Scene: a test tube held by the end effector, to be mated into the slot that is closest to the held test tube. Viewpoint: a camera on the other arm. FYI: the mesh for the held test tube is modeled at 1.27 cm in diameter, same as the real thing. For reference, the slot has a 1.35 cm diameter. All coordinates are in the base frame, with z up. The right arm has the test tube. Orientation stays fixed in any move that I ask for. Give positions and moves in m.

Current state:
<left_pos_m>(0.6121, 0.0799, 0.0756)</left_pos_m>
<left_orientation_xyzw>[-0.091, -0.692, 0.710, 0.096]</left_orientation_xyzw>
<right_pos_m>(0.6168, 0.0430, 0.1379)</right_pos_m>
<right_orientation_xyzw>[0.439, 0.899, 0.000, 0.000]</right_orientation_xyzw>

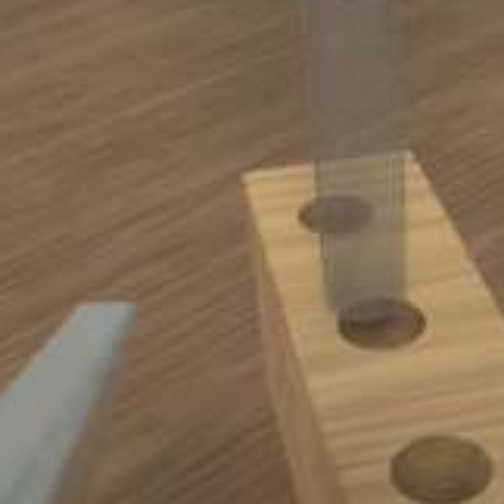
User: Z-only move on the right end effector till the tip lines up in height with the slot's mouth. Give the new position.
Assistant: (0.6168, 0.0430, 0.1362)
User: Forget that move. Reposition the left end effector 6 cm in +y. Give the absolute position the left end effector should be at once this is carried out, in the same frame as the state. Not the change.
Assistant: (0.6121, 0.1399, 0.0756)
